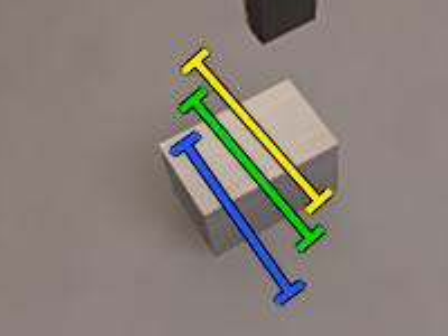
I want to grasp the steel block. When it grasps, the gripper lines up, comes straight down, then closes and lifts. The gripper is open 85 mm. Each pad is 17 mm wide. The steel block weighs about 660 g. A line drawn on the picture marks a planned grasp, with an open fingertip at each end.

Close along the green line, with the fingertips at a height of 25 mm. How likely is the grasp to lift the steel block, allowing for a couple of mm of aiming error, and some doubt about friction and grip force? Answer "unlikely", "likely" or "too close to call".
likely
